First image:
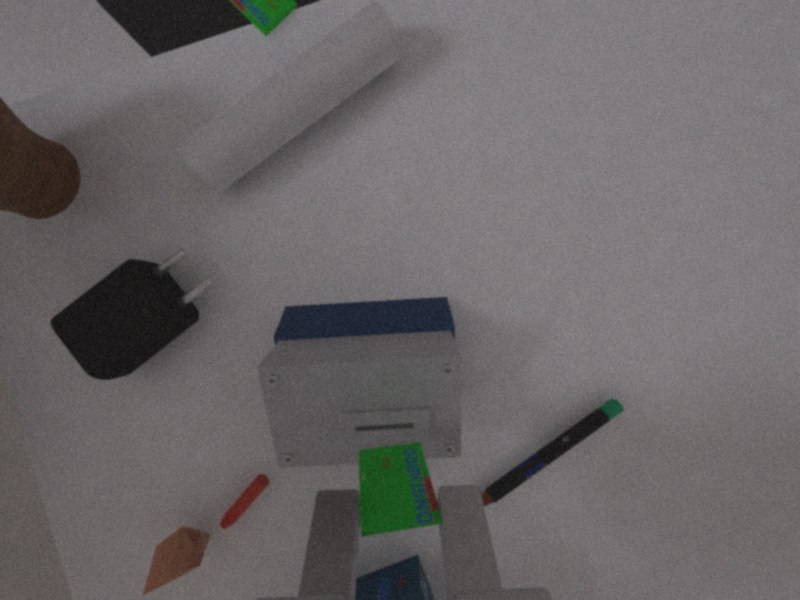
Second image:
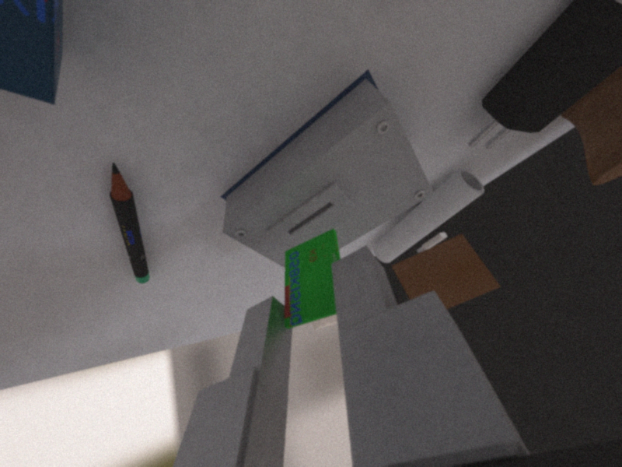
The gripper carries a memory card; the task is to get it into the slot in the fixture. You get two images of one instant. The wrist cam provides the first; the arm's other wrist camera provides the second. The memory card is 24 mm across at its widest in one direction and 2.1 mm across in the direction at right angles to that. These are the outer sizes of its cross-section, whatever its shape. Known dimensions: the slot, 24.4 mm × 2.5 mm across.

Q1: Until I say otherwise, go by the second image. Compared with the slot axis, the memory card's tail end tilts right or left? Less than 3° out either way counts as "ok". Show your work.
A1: Leading end at [309, 241]
30 mm back along its center line: [314, 313]
If it were straight, that would be at [323, 309]
The difference has a component of 10.0 px left
At about 3.05 px/mm, that's 10.0 / 3.05 = 3.3 mm
Its tail end leans asin(3.3 / 30) = 6° that way, so its leading end points right
Final answer: Left
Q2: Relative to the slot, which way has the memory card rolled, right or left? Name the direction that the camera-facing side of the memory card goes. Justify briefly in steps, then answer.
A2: Across its leading end, its midline runs from [286, 252] to [334, 229]
Matched to the slot, that would run from [287, 252] to [334, 228]
So it's rolled about 2° right
Final answer: Right
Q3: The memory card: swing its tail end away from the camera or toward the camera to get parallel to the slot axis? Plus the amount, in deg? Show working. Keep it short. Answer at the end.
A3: If it were straight, the memory card would be seen about 49° from end-on
It's seen about 53° from end-on
Its tail end leans 53 - 49 = 4° away from the camera, so its leading end points toward the camera
Final answer: Toward, 4°
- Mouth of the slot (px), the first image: [384, 428]
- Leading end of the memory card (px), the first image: [389, 447]
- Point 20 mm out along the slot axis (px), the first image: [383, 466]
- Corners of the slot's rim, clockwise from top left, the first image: [355, 427], [413, 423], [413, 428], [356, 432]
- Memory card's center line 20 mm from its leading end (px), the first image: [396, 492]
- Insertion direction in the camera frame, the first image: [-0.02, -0.30, 0.95]
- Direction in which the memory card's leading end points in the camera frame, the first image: [-0.15, -0.29, 0.95]
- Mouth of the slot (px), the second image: [309, 219]
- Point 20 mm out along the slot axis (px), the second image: [317, 255]
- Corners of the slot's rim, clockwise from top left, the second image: [286, 232], [330, 202], [333, 205], [290, 235]
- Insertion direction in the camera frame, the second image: [-0.16, -0.72, 0.67]
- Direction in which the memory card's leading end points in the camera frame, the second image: [-0.06, -0.78, 0.62]
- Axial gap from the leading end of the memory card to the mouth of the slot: 11.2 mm
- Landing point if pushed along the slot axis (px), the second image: [305, 222]
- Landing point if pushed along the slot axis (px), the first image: [389, 427]
